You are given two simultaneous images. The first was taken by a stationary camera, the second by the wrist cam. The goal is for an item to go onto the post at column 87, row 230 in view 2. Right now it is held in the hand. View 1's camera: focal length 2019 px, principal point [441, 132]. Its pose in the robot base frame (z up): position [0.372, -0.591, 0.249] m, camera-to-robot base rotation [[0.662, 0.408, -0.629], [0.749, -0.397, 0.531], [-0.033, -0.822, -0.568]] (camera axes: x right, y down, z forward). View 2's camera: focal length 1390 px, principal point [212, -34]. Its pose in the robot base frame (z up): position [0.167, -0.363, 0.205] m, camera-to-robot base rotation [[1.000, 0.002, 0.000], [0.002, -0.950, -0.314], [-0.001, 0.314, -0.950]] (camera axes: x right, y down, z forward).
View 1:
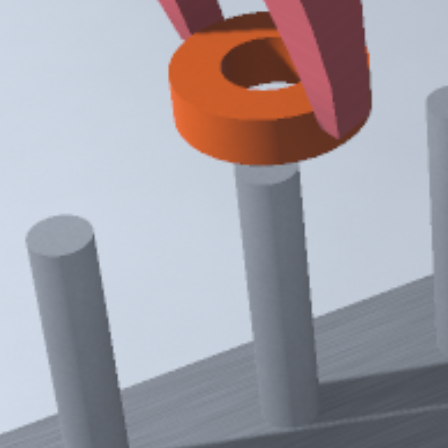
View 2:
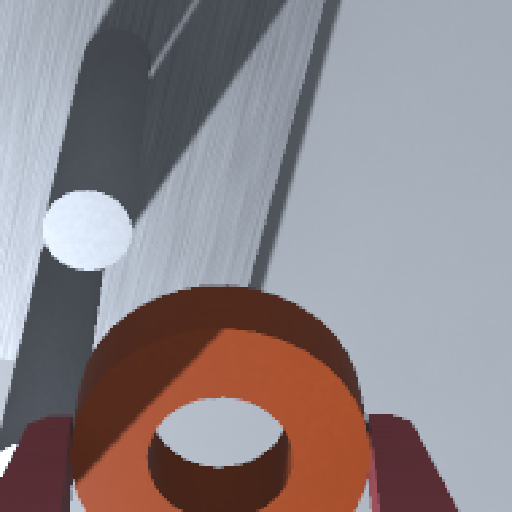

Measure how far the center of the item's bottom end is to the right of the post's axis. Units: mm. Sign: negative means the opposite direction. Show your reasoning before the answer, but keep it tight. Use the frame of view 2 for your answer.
Leading end at [219, 408], post at [87, 230]
Gap along the axis ≈ 22.1 mm
Pushed straight on, it lands at [219, 292]
Its miss has a component of 136.2 px to the right
Scale that way ≈ 8.57 px/mm
Offset = 136.2 / 8.57 = 15.9 mm
Answer: +15.9
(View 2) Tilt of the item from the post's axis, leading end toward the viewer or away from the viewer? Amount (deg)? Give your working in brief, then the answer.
Leading end at [219, 408]
10 mm back along its center line: [220, 473]
If it were straight, that would be at [220, 473]
The difference has a component of 0.0 px toward the viewer
At about 8.8 px/mm, that's 0.0 / 8.8 = 0.0 mm
Its tail end leans asin(0.0 / 10) = 0° that way
Answer: 0 degrees
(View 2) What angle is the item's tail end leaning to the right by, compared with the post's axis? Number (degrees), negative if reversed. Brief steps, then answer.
Leading end at [219, 408]
10 mm back along its center line: [220, 473]
If it were straight, that would be at [220, 473]
The difference has a component of 0.0 px to the left
At about 10.44 px/mm, that's 0.0 / 10.44 = 0.0 mm
Its tail end leans asin(0.0 / 10) = 0° that way
Answer: 0
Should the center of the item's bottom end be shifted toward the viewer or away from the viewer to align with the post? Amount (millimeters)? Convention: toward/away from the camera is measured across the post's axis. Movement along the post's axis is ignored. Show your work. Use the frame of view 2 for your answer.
View 2: leading end at [219, 408], post at [87, 230]
View 1: leading end at [273, 109], post at [266, 165]
Let g be the gap along the axis, d the offset away from view 2's camera, and s the offset to the right in view 2
s ≈ 15.9 mm
In view 2 it looks 15.4 mm out along the axis: 0.49 g + 0.87 d - 0.09 s = 15.4
In view 1 it looks 8.2 mm out along the axis: 0.82 g - 0.28 d - 0.5 s = 8.2
Solving: g = 22.1 mm, d = 6.9 mm
Answer: 6.9 mm toward
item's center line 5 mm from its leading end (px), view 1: [270, 80]
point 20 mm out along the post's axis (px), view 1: [255, 60]
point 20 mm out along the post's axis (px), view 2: [70, 327]
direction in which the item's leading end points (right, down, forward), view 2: [0.00, -0.31, 0.95]
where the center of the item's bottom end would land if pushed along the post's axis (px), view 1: [285, 229]
